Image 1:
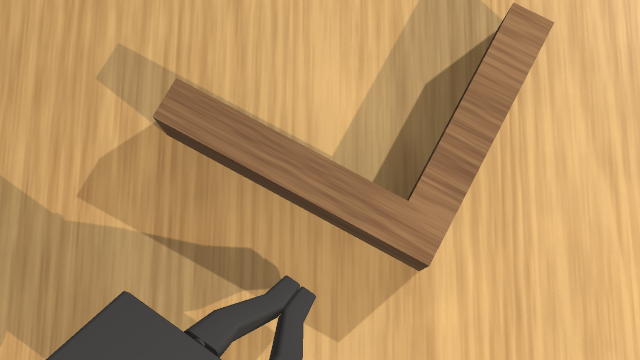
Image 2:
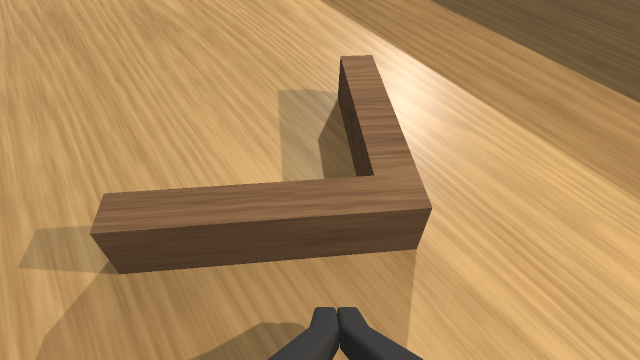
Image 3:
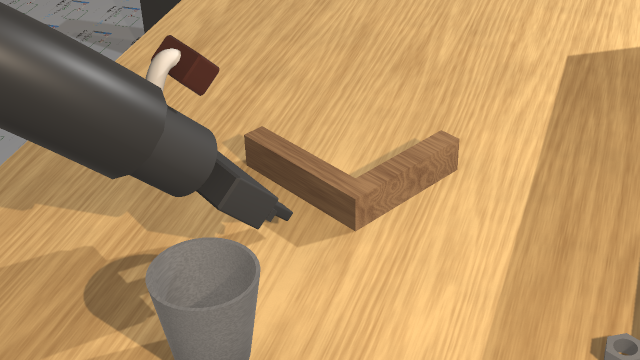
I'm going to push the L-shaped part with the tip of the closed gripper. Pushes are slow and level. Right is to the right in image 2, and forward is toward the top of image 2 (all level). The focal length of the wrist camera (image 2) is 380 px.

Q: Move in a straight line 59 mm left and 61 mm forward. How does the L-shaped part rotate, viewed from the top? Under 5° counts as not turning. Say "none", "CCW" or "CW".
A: CW

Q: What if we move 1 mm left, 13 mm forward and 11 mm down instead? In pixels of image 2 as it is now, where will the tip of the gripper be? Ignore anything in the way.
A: (332, 300)

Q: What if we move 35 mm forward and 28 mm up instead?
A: (337, 205)
